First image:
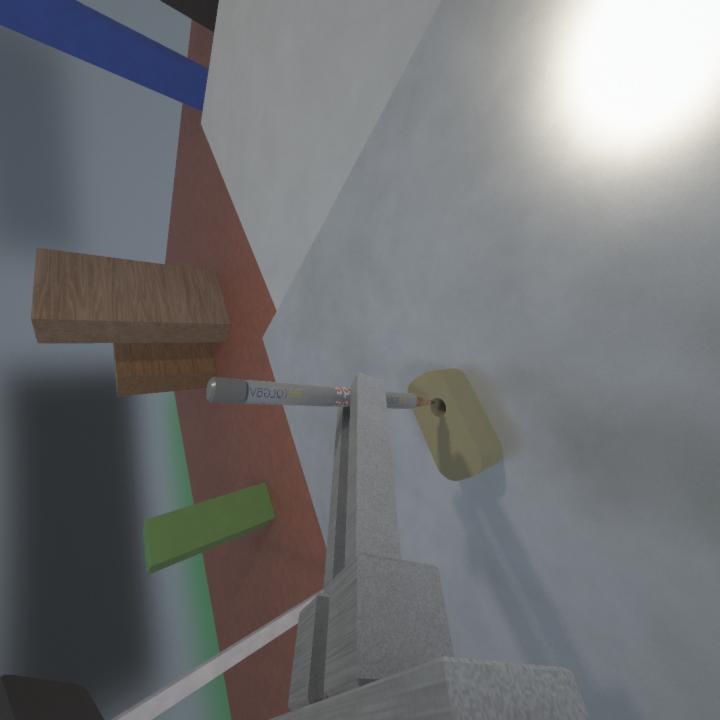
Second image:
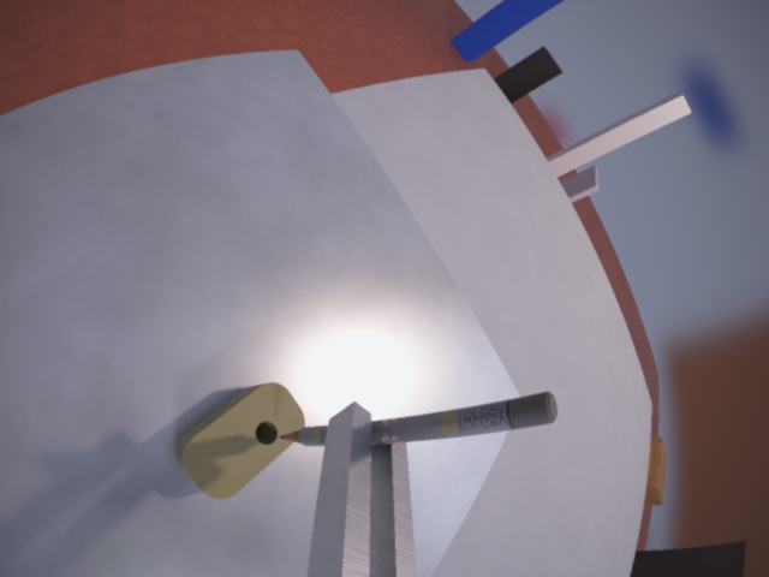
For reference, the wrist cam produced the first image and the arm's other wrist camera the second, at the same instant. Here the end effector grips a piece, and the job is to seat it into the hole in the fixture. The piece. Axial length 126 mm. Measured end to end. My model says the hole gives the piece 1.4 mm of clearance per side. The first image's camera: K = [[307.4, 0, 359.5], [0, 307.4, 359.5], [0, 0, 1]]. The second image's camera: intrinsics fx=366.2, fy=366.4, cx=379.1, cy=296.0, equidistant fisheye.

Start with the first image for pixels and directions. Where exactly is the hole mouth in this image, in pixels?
x=438, y=407
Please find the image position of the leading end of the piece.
x=434, y=402
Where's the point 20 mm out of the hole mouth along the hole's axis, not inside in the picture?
x=417, y=412
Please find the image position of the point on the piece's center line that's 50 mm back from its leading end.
x=371, y=398
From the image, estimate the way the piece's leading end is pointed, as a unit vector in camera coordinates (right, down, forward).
[0.78, 0.12, 0.61]
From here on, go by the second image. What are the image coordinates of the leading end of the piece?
x=280, y=437
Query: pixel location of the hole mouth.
x=266, y=433
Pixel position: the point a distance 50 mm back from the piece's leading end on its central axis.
x=353, y=433
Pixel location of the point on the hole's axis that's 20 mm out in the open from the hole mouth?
x=283, y=434
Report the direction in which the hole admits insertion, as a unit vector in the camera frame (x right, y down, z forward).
[-0.64, 0.28, 0.72]
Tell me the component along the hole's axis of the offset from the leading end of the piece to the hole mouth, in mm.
6 mm
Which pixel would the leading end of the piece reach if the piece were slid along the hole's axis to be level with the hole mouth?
x=275, y=436
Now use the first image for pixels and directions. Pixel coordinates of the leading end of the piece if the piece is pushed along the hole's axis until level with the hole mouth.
x=441, y=401
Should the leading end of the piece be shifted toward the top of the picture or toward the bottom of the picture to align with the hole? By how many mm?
down, 3 mm
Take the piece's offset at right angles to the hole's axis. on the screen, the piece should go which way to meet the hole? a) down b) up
a
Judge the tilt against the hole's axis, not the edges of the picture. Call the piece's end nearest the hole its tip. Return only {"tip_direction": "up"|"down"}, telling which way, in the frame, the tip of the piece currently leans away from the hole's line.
{"tip_direction": "down"}
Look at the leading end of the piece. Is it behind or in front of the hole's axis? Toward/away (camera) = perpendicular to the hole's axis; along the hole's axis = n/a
in front
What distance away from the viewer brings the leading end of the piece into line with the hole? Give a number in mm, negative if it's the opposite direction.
4
